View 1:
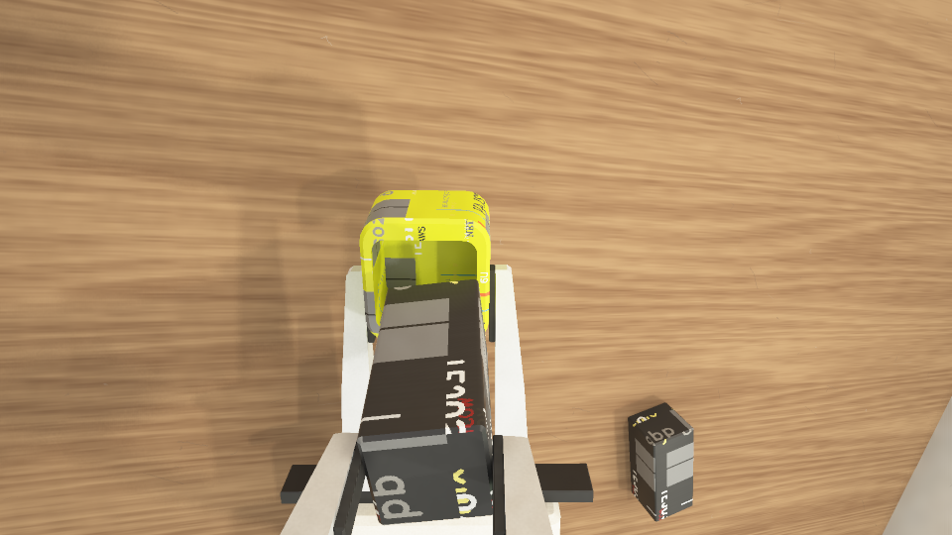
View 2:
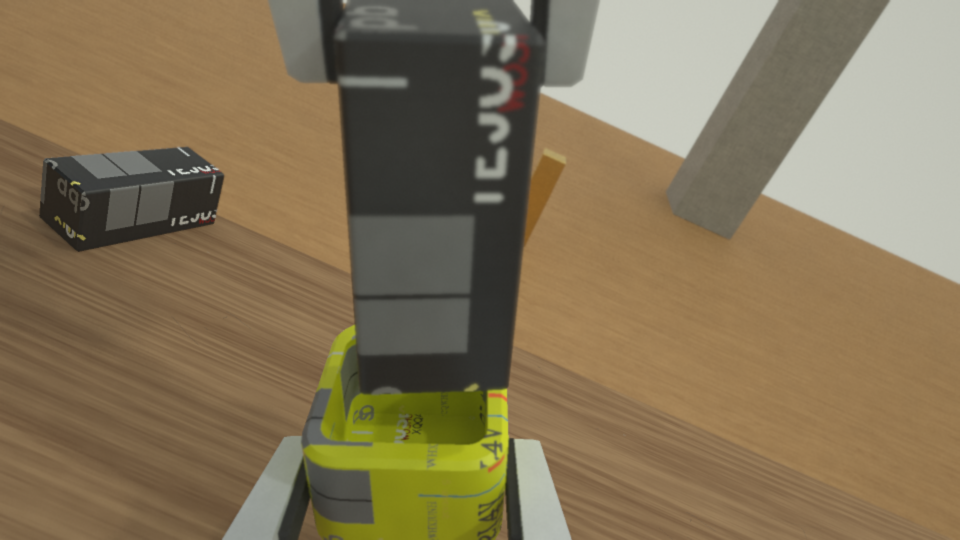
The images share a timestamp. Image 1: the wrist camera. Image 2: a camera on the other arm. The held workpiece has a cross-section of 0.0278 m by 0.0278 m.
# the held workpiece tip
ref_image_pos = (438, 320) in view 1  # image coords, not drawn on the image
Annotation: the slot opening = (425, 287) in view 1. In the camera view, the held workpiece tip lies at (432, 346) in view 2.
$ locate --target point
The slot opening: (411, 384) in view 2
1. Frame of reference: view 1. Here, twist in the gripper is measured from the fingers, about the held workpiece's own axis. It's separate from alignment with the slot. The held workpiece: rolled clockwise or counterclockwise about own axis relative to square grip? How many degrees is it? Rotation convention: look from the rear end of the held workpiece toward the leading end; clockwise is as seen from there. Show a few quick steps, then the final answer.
Across its leading end, its midline runs from (397, 324) to (480, 316)
Square in the fingers, that would run from (396, 320) to (480, 320)
So it's rolled about 7° counterclockwise
=> 7° counterclockwise
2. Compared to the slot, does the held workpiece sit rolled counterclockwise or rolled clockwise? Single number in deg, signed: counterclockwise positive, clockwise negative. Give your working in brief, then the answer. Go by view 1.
Across its leading end, its midline runs from (397, 324) to (480, 316)
Matched to the slot, that would run from (396, 320) to (480, 320)
So it's rolled about 7° counterclockwise
=> +7
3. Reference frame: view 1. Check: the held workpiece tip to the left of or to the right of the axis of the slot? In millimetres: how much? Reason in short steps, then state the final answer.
Leading end at (438, 320), slot at (425, 287)
Gap along the axis ≈ 14.0 mm
Pushed straight in, it lands at (441, 298)
Its miss has a component of 17.2 px right
Scale that way ≈ 3.04 px/mm
Offset = 17.2 / 3.04 = 5.7 mm
=> 5.7 mm right
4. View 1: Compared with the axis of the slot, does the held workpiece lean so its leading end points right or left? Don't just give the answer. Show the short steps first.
Leading end at (438, 320)
50 mm back along its center line: (432, 434)
If it were straight, that would be at (426, 430)
The difference has a component of 6.4 px right
At about 4.16 px/mm, that's 6.4 / 4.16 = 1.5 mm
Its rear end leans asin(1.5 / 50) = 2° that way, so its leading end points left
=> left
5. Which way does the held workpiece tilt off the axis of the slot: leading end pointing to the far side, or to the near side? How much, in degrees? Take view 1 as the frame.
1° to the near side
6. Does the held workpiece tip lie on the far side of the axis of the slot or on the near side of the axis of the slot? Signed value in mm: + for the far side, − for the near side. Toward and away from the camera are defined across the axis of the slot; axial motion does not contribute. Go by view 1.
+3.2
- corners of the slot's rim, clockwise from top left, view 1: (370, 239), (477, 241), (476, 331), (376, 330)
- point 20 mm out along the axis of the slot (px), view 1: (419, 319)
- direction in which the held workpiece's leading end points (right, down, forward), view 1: [-0.02, -0.48, 0.88]
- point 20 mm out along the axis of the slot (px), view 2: (408, 310)
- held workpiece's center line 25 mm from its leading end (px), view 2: (433, 241)
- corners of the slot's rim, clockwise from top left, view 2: (348, 335), (488, 339), (487, 445), (316, 440)
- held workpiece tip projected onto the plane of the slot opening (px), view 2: (433, 398)
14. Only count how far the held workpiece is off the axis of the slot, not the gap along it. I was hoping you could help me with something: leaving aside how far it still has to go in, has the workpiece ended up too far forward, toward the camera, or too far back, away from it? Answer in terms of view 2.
forward
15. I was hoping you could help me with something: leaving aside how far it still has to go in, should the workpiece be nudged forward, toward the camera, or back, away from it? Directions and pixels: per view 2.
back
